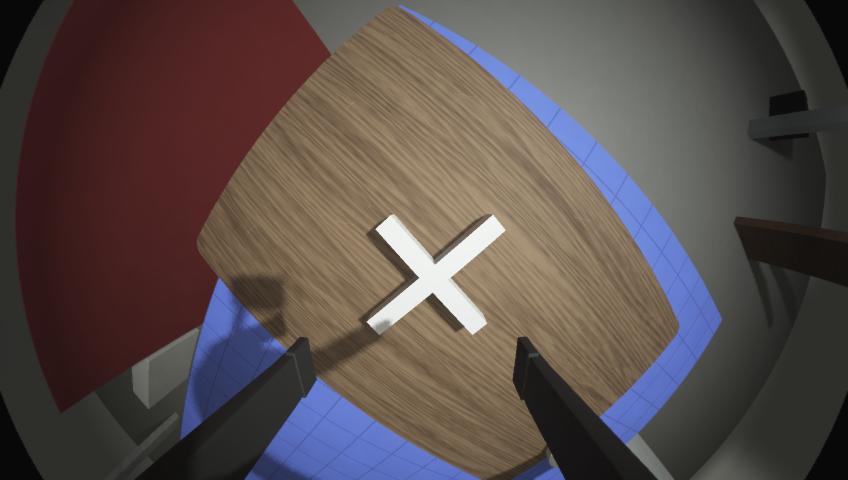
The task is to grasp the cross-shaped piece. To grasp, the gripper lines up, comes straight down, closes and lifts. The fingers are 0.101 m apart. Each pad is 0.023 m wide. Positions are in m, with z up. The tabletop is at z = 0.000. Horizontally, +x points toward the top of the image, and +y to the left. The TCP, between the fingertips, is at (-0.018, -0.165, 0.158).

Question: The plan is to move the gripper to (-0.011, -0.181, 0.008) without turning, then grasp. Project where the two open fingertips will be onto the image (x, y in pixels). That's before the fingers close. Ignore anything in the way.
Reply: (386, 273) and (488, 271)

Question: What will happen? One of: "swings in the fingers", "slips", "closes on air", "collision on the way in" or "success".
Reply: success
